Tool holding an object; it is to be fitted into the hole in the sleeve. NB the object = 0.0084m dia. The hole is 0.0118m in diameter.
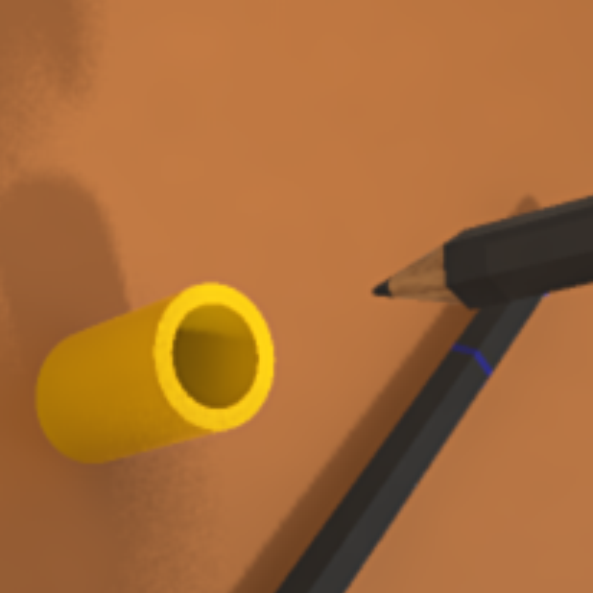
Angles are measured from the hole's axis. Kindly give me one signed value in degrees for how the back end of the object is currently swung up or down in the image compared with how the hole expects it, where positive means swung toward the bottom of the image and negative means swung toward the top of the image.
+4°
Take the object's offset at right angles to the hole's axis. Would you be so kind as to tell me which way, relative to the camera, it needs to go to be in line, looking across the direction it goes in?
Toward the camera
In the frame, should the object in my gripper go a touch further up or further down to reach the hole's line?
down
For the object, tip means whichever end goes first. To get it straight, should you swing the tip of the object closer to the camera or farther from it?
farther
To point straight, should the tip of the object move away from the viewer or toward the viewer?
away
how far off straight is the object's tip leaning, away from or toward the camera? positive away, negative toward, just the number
-5°
